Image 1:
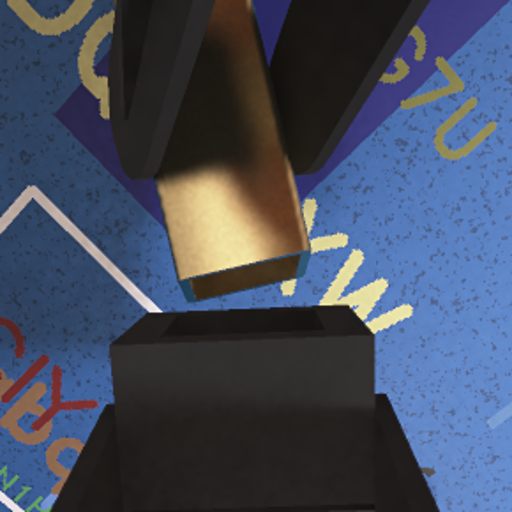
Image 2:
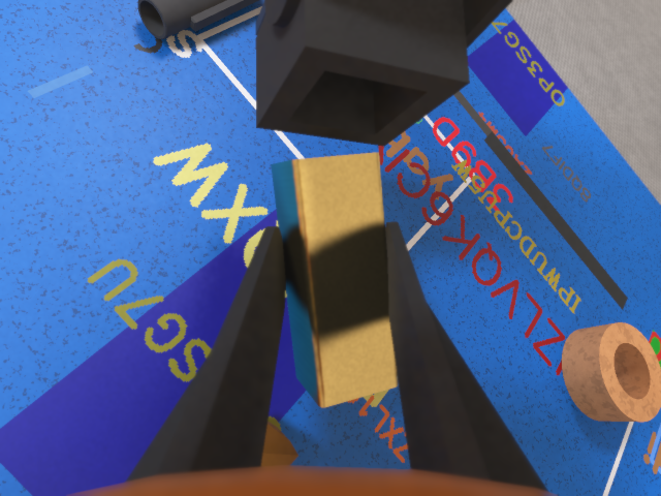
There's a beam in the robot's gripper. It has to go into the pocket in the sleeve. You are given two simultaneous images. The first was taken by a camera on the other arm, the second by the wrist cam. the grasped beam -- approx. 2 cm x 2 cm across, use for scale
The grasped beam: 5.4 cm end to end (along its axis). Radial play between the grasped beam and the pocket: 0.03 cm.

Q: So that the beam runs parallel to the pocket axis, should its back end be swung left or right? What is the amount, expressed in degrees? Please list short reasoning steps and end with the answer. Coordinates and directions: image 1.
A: Tip at x=245, y=278
30 mm back along its center line: x=202, y=92
If it were straight, that would be at x=236, y=70
The difference has a component of 36.5 px left
At about 6.61 px/mm, that's 36.5 / 6.61 = 5.5 mm
Its back end leans asin(5.5 / 30) = 11° that way, so its tip points right
Answer: Right, 11°
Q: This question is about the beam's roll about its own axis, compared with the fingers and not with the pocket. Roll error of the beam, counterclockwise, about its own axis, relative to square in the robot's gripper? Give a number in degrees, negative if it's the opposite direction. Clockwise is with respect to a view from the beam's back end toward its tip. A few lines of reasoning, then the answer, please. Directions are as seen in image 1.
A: Across its tip, its midline runs from x=183, y=293 to x=308, y=263
Square in the fingers, that would run from x=185, y=287 to x=301, y=270
So it's rolled about 23° clockwise
Answer: -23
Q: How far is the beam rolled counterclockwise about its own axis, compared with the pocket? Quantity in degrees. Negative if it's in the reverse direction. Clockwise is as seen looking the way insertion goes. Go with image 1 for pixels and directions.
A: 3
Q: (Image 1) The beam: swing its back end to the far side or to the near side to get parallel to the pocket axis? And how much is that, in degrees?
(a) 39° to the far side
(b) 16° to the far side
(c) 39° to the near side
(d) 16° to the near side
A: d
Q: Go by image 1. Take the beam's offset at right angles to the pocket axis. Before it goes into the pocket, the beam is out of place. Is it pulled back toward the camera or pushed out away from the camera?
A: Pushed out
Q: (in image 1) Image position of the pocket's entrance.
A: x=244, y=322
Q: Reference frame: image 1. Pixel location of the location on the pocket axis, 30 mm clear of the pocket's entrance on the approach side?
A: x=233, y=85
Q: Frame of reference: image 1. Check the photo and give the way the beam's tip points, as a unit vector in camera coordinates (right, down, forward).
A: [0.23, 0.97, -0.02]
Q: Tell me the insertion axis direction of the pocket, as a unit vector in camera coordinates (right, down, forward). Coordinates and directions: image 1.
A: [0.05, 0.96, 0.26]
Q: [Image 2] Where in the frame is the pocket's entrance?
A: x=353, y=107
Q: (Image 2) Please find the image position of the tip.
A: x=322, y=158
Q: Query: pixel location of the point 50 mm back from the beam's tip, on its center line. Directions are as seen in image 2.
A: x=343, y=364
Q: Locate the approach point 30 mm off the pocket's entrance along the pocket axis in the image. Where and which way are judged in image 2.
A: x=359, y=258
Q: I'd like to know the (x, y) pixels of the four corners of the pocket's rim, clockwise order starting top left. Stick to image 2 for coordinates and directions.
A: x=324, y=70, x=427, y=91, x=375, y=134, x=287, y=121
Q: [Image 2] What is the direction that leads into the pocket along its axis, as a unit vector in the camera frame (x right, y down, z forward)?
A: [-0.03, -0.99, 0.16]
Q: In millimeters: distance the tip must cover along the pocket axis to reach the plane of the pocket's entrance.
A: 4.5 mm
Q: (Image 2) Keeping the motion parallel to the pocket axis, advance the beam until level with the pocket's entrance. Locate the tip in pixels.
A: x=321, y=139
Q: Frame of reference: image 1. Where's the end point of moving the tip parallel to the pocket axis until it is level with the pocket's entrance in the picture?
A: x=246, y=307
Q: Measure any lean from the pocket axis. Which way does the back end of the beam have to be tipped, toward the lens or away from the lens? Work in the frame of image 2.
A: Toward the lens
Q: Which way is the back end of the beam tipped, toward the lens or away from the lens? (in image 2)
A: Away from the lens
